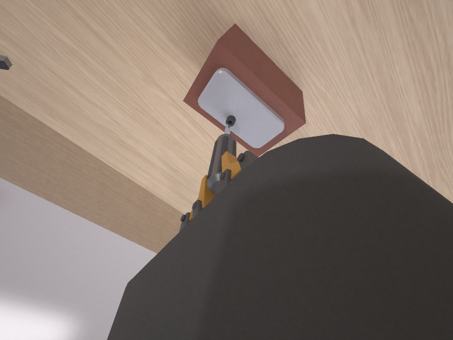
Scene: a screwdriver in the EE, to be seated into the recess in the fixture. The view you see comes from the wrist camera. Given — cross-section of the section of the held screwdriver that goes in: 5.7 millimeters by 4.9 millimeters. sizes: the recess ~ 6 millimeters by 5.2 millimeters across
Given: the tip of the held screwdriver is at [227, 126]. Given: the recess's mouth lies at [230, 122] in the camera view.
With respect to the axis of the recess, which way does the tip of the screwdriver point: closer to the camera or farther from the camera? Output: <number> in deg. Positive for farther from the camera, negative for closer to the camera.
15.3

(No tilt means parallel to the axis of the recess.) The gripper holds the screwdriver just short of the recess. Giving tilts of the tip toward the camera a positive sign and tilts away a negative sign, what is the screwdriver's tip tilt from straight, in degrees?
-15.3°

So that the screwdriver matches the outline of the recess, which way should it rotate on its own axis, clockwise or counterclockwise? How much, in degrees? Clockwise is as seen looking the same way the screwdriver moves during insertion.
Hard to tell from this view: somewhere between 31.0° clockwise and 24.0° counterclockwise. I'd look again from closer, or from another side.

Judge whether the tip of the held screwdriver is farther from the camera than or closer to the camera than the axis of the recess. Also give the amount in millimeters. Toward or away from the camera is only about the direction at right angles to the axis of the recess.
1 mm farther

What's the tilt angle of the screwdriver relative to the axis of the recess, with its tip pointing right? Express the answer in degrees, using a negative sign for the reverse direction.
-5.8

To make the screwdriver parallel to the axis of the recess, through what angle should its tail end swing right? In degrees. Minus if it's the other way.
-5.8

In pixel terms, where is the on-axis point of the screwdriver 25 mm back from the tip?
[226, 135]

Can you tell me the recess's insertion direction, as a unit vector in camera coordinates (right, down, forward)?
[0.23, -0.72, 0.65]

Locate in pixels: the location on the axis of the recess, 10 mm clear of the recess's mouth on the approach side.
[228, 127]

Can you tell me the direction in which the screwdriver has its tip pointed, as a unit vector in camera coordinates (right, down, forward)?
[0.06, -0.57, 0.82]

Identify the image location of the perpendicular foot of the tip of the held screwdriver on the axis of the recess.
[228, 125]

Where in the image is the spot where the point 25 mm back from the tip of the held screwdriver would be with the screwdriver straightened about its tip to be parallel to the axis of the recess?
[222, 140]

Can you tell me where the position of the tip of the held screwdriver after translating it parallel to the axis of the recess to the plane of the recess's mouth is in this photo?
[229, 123]
